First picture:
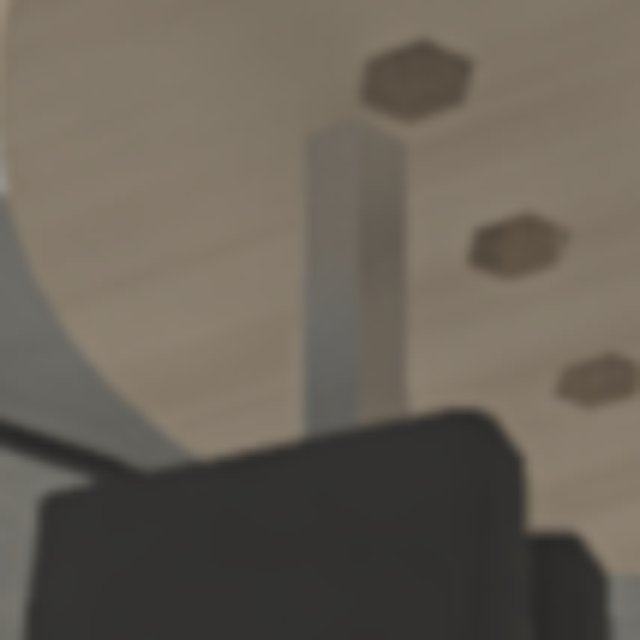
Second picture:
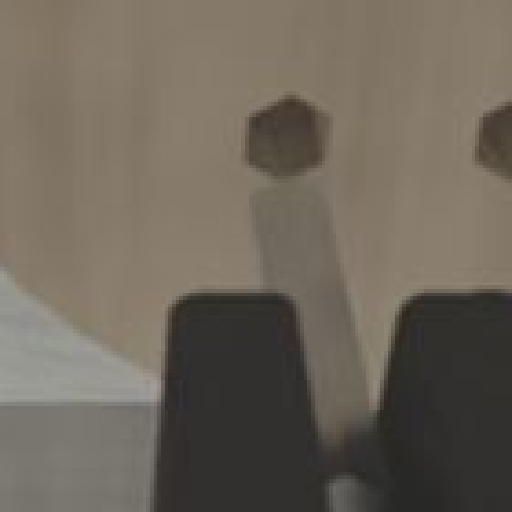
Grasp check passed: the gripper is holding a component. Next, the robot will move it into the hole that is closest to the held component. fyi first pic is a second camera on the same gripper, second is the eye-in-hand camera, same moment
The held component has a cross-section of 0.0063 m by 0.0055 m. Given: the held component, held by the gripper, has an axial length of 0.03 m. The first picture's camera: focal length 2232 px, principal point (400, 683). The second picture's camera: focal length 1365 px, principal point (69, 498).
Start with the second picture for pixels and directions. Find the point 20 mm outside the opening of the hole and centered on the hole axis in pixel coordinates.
(324, 282)

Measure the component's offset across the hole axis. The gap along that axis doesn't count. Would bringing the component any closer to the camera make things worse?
No

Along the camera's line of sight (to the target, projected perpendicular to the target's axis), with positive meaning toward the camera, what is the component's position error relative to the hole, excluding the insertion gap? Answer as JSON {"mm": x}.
{"mm": -3.7}

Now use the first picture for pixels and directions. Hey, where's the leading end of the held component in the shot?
(353, 149)

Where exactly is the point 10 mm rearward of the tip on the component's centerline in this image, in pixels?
(352, 305)

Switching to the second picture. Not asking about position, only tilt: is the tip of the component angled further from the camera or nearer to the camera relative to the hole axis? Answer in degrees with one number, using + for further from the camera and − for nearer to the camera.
-5.8

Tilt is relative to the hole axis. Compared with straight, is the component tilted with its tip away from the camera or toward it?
It's tilted with its tip toward the camera.

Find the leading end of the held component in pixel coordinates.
(284, 209)

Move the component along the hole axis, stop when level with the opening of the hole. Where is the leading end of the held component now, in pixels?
(279, 189)

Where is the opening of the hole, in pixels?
(287, 139)

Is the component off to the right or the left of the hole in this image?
The left

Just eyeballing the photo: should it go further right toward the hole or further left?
It should go further right.

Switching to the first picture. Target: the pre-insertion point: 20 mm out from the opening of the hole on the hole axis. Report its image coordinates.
(455, 386)

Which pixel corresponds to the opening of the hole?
(415, 82)

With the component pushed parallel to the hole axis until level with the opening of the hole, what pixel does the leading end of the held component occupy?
(348, 103)
